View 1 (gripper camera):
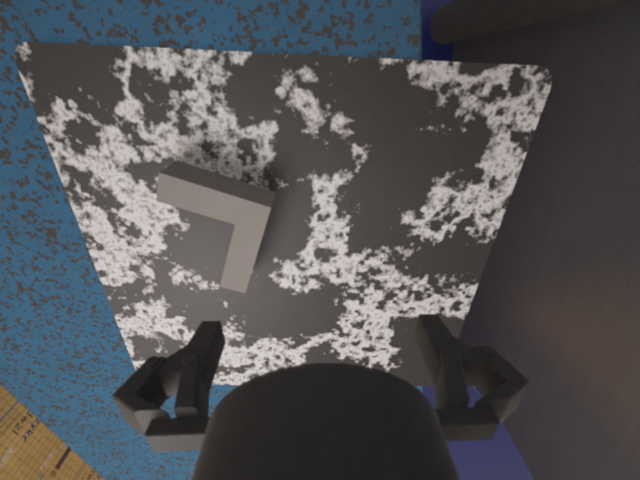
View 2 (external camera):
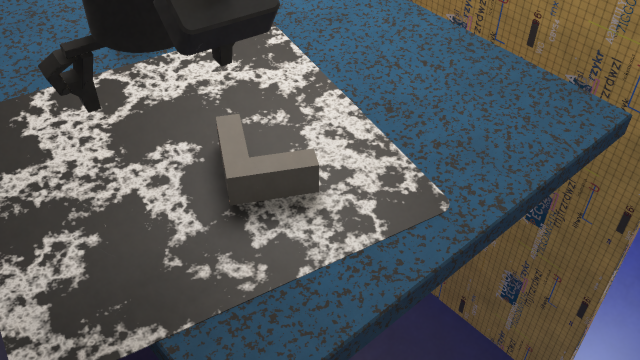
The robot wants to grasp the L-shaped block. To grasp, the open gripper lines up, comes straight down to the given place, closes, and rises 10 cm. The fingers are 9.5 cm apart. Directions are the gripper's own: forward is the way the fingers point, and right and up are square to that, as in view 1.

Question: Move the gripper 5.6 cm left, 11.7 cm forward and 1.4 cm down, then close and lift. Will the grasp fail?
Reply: No

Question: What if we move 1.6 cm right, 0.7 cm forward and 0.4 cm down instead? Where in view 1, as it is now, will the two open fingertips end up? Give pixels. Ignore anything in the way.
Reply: [259, 326] and [442, 320]

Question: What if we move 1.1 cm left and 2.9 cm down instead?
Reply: [213, 371] and [389, 365]

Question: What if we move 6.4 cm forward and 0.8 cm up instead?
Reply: [246, 250] and [388, 246]

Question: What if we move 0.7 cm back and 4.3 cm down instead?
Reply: [234, 400] and [409, 394]
